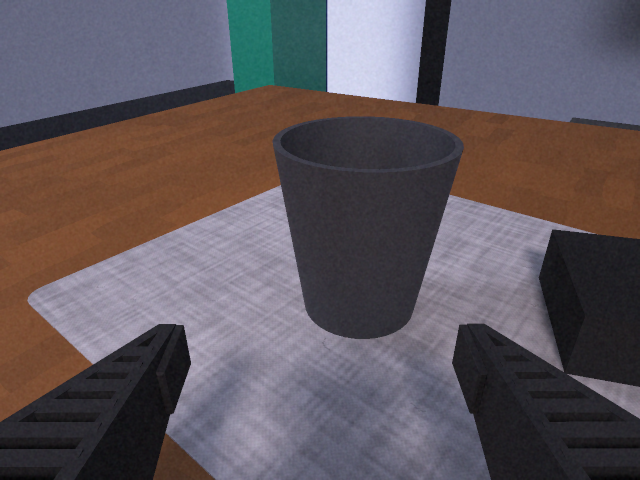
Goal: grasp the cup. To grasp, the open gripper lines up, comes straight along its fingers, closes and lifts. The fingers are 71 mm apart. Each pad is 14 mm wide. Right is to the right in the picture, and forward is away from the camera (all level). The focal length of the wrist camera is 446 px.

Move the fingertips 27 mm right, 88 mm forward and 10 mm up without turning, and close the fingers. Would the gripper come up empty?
Yes

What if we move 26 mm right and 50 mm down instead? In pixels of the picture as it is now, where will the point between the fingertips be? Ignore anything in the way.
[401, 461]

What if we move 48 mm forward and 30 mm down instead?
[321, 316]

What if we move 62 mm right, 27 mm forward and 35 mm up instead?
[542, 182]
